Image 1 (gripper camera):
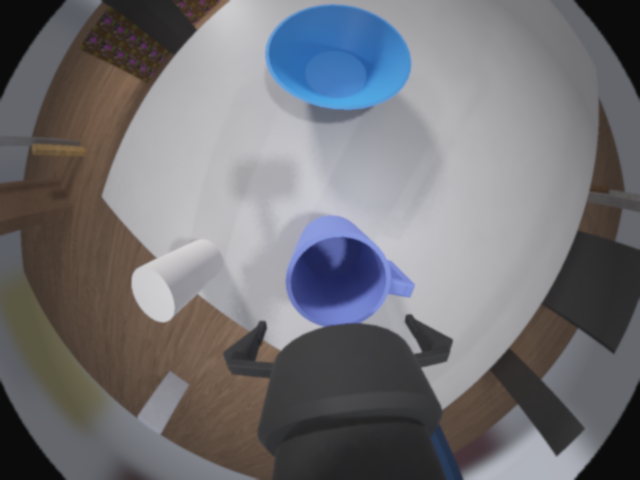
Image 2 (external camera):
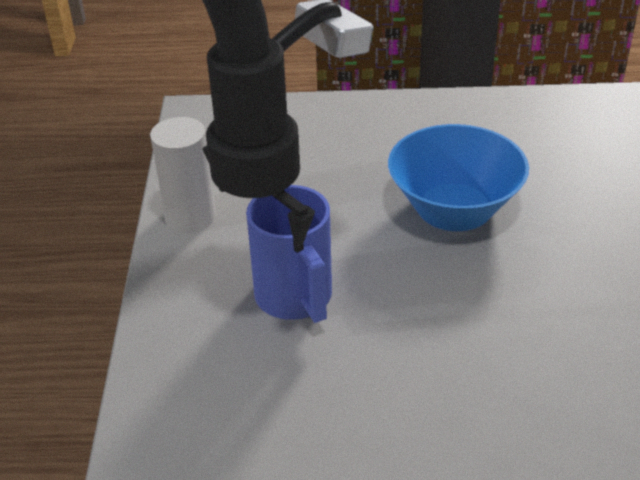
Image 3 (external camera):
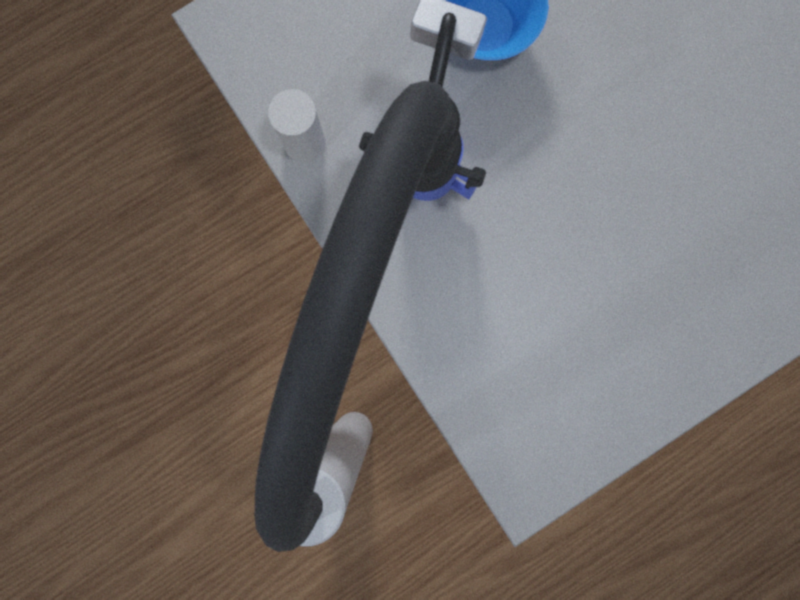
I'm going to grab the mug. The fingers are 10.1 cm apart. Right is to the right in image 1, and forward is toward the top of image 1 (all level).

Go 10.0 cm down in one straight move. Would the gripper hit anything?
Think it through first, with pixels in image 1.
Path of the gripper's tip: [337, 324] to [330, 273]
Height above the table: 10.4 cm to 0.3 cm
After 4.5 cm, a finger hits the mug at [407, 297].
Answer: Yes
